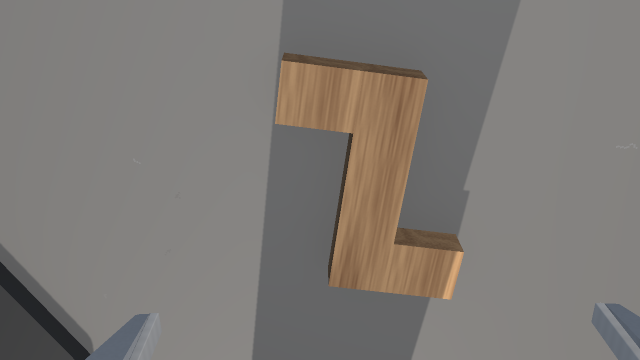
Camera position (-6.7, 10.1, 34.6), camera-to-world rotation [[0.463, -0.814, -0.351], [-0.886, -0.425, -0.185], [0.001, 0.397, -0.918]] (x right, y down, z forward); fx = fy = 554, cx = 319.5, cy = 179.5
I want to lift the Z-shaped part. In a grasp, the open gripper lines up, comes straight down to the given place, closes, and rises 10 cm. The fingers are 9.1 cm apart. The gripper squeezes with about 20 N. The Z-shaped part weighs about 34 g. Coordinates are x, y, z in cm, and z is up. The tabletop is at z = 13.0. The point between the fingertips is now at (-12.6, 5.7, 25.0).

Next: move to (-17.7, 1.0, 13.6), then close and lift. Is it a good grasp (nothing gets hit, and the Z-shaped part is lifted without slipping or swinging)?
No.

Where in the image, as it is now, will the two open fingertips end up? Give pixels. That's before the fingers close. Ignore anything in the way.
(284, 284) and (487, 279)
